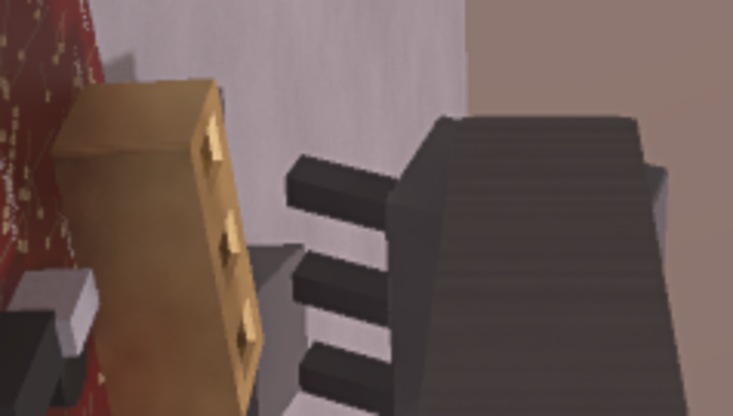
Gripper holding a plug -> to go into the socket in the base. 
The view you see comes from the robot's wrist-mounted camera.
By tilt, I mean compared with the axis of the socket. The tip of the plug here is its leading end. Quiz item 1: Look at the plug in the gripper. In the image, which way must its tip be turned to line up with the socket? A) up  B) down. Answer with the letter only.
B

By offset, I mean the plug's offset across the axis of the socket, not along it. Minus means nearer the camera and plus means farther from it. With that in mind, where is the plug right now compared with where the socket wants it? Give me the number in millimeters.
-3 mm

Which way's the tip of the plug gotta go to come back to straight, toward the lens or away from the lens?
Toward

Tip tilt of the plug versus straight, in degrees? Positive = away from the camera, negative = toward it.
+11°

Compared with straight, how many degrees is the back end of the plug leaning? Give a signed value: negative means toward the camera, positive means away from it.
-11°

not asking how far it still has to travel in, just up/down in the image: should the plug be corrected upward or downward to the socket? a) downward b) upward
b

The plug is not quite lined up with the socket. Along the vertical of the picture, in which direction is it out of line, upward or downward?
Downward
